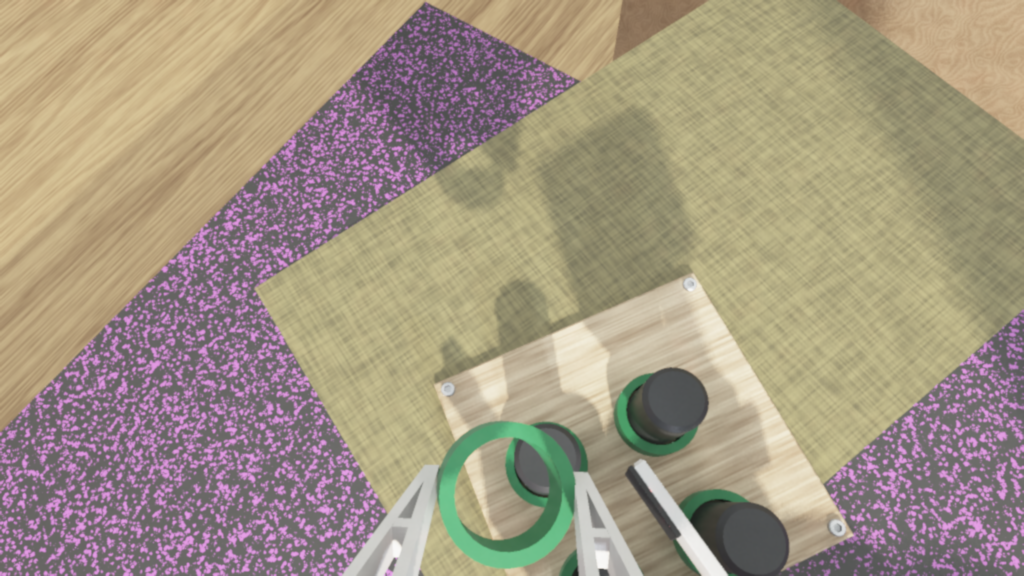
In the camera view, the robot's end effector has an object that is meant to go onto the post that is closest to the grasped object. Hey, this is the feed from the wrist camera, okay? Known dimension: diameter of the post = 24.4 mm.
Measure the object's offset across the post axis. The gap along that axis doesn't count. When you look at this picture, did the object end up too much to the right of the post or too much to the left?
left

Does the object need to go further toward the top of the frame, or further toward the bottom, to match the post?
Further toward the top

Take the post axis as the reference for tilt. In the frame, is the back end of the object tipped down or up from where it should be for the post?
down

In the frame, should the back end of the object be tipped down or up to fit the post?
up

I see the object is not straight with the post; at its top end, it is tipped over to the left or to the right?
It is tipped to the right.

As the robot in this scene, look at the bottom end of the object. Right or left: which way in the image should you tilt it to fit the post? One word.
right

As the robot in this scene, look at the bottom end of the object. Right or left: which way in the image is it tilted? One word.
left
